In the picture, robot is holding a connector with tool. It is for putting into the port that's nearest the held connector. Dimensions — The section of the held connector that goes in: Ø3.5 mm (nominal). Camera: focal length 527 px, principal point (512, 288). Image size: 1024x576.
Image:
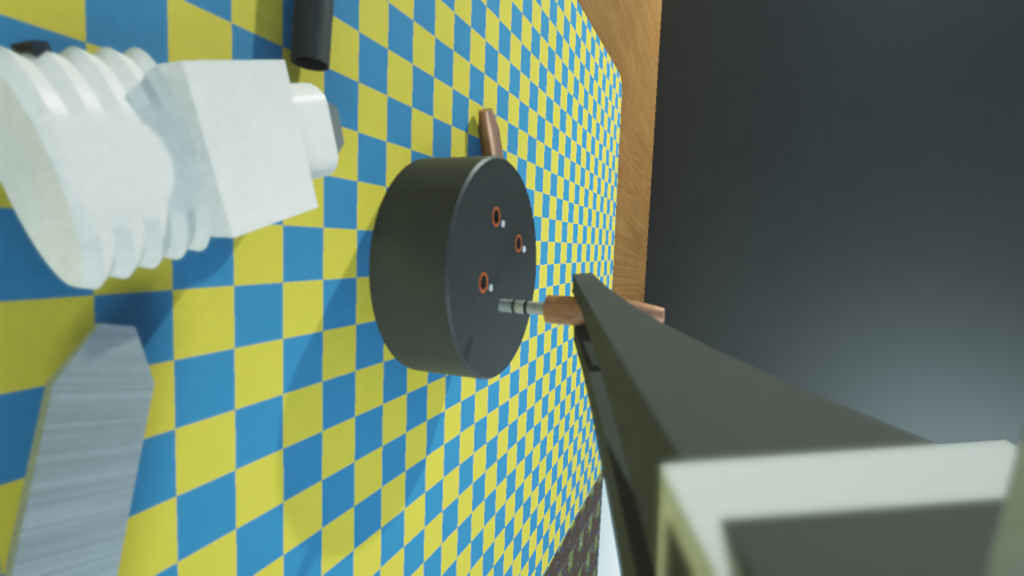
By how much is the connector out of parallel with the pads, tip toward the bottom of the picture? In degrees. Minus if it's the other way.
0
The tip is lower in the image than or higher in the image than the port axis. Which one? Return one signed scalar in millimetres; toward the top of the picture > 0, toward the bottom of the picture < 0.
-5.9
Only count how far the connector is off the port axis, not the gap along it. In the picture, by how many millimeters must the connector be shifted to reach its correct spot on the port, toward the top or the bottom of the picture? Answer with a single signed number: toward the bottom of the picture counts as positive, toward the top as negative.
-5.9 mm
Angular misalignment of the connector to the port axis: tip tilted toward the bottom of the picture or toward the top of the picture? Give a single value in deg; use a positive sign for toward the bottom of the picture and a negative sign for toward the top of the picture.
0
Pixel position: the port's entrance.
(483, 282)
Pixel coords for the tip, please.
(498, 305)
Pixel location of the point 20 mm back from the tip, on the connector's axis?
(569, 310)
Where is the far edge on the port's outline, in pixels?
(486, 282)
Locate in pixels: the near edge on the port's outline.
(480, 282)
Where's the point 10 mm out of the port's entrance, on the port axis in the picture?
(517, 284)
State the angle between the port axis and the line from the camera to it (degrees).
65
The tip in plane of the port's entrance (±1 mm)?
no
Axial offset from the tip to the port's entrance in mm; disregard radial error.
5.0 mm
